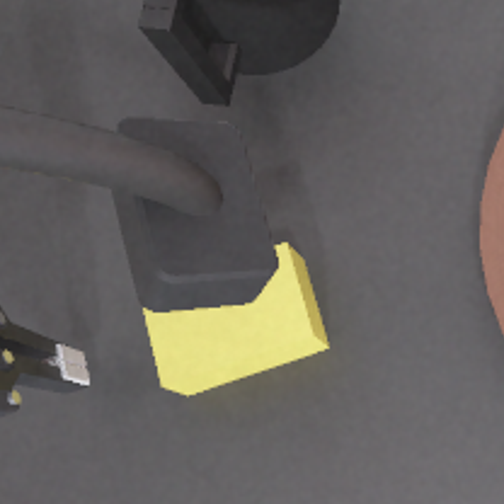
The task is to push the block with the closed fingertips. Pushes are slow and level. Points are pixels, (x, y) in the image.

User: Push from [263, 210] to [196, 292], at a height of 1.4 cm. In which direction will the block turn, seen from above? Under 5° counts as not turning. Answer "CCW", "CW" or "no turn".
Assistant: CCW
